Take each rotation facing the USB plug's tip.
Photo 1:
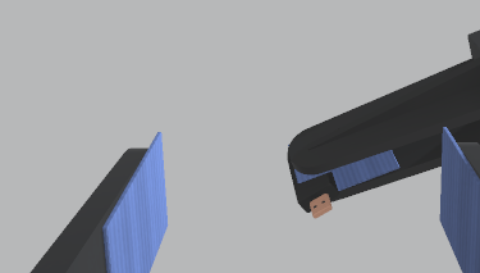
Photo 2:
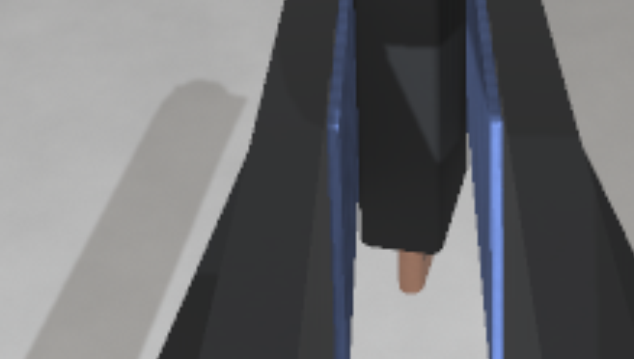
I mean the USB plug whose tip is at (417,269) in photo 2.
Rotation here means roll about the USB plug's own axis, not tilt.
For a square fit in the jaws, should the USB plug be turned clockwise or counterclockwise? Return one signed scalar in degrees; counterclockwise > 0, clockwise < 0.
-13
